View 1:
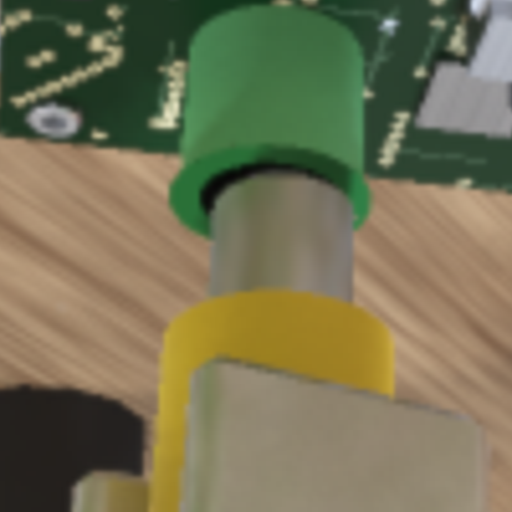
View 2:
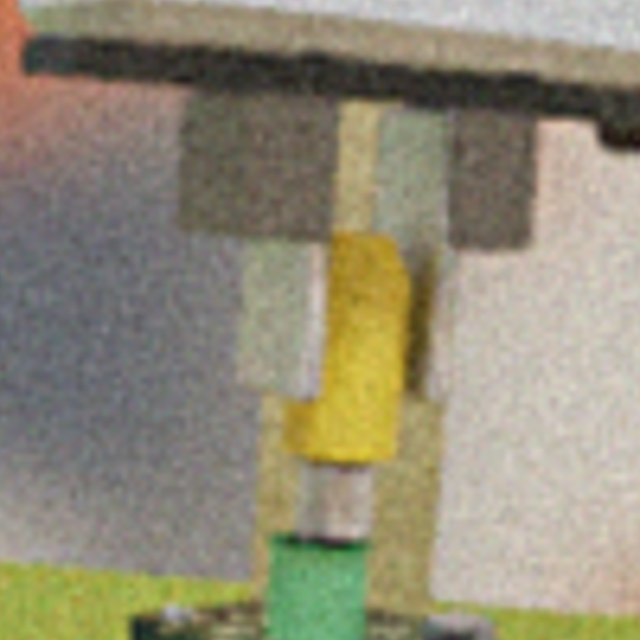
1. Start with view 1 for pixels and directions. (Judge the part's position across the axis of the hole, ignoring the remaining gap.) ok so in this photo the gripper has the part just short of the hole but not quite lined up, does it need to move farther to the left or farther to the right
farther to the left

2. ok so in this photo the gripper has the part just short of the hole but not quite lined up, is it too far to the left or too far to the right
too far to the right
